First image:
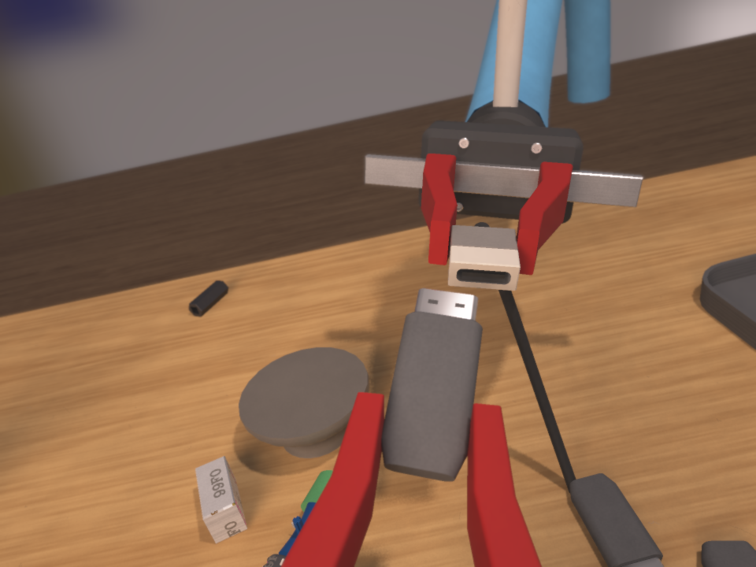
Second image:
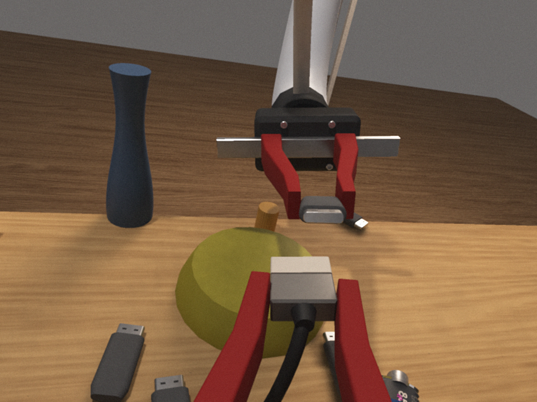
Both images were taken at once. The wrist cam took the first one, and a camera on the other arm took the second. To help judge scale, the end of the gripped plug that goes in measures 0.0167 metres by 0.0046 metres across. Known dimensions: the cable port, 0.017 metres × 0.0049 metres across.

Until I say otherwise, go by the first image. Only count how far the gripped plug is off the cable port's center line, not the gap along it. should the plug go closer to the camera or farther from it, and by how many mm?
farther from the camera, 9.0 mm
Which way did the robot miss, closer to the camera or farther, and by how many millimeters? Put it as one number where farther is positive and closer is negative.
-9.0 mm
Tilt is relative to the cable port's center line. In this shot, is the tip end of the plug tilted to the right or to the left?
It's tilted to the right.
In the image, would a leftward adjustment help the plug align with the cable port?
No
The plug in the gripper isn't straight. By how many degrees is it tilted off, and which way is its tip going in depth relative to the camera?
21°, tip toward the camera
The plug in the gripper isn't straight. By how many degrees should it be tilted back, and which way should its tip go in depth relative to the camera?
21°, tip away from the camera
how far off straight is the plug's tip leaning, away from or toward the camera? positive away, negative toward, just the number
-21°
